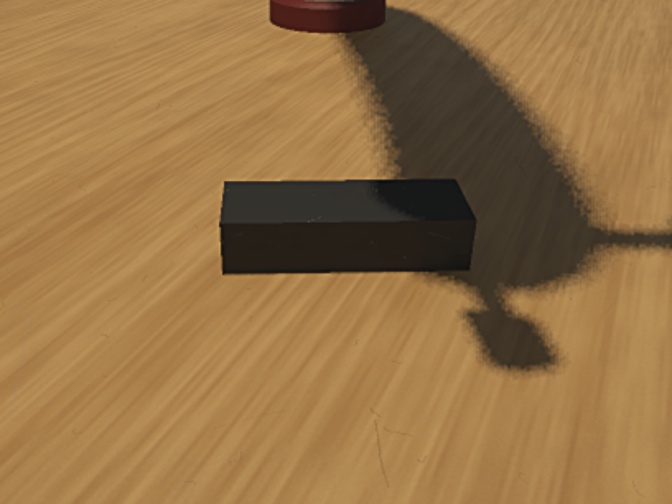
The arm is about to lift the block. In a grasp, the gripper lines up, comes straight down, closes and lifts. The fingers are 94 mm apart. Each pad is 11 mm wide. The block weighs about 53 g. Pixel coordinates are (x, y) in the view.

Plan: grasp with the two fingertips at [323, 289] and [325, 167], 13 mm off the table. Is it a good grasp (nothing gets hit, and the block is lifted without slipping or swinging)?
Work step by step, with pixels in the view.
Way in: clear.
The fingers overlap it by 7 mm from their tips.
Width at the pads: 34 mm
Once gripped, the pads press on it head-on.
Weight: about 53 g
Center of mass: [343, 224], 7 mm horizontally from the middle of where it's gripped
The pads can hold that.
Answer: Yes
